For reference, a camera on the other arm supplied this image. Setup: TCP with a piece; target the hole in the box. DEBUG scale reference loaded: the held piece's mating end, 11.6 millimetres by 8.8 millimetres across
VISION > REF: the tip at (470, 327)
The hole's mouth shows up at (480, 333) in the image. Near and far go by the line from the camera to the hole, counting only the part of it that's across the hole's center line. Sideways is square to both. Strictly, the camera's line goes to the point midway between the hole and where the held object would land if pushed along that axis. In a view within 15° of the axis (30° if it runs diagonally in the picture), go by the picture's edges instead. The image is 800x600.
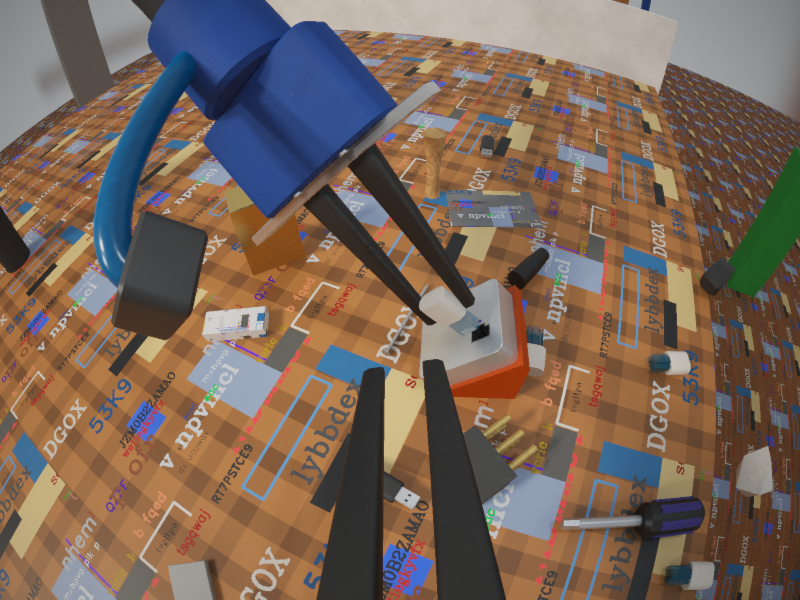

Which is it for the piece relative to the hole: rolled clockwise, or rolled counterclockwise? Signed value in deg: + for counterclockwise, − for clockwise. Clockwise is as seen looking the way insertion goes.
2

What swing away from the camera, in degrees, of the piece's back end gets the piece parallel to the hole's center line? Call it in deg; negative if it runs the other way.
-2

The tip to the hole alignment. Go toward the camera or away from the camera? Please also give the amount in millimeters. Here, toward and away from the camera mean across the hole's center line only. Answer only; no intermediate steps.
toward, 2 mm

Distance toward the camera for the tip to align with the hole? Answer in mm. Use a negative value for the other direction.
2

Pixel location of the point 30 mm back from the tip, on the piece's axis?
(435, 301)

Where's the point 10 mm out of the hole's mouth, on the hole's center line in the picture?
(470, 325)

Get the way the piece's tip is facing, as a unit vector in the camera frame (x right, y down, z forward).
[0.72, 0.51, 0.47]

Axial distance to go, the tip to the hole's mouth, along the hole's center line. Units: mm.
7 mm

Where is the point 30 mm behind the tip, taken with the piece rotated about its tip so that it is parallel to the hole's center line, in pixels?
(437, 301)

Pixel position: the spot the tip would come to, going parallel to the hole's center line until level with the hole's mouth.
(477, 332)
